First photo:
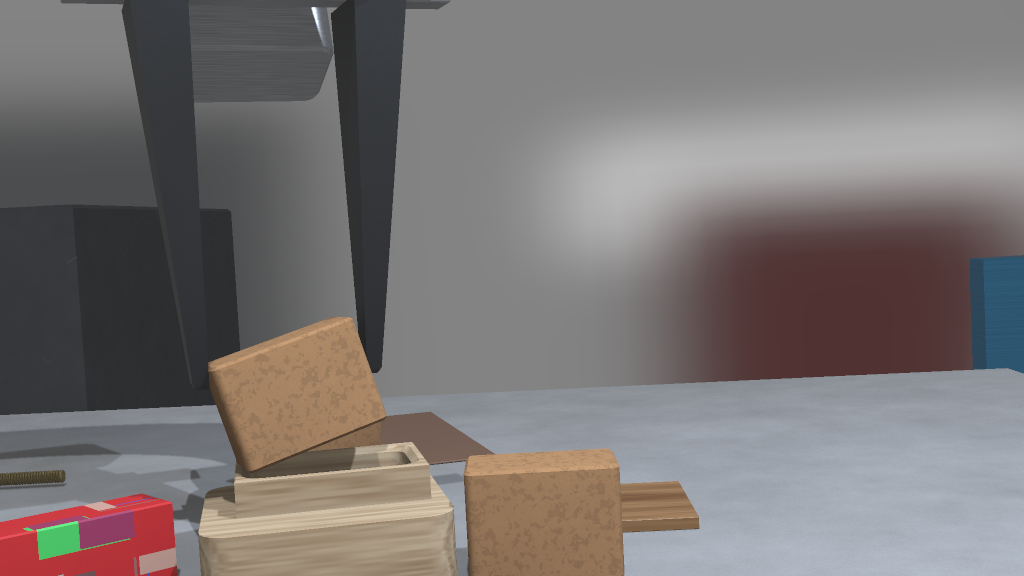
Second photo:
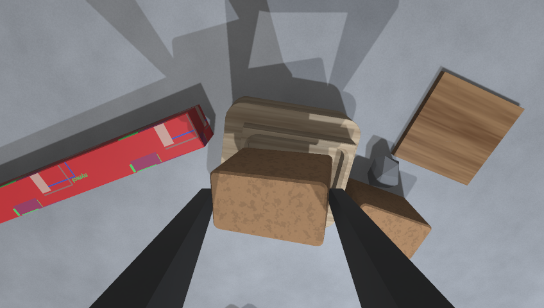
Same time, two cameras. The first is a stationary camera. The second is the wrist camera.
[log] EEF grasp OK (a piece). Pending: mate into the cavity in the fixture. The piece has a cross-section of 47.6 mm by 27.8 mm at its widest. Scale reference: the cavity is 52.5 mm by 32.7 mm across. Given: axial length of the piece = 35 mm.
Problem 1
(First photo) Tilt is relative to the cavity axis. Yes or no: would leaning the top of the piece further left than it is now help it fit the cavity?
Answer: no
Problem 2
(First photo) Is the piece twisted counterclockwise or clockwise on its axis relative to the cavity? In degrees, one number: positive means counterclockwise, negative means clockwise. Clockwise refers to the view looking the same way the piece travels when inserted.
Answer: 9
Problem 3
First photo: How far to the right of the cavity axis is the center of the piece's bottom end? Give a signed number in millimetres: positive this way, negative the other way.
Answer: -5
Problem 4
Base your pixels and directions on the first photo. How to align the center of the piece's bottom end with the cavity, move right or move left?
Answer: Right
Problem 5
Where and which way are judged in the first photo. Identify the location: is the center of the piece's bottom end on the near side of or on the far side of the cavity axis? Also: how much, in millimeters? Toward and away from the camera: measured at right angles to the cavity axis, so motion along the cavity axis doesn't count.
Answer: 0 mm
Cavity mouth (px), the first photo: (329, 460)
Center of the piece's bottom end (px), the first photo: (312, 441)
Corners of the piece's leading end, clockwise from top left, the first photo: (240, 463), (367, 412), (386, 419), (251, 473)
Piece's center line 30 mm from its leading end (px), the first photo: (281, 355)
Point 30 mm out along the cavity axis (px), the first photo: (323, 370)
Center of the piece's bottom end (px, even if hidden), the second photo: (284, 175)
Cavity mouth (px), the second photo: (293, 171)
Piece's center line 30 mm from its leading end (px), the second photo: (268, 202)
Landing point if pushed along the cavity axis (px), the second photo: (283, 170)
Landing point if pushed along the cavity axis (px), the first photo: (313, 462)
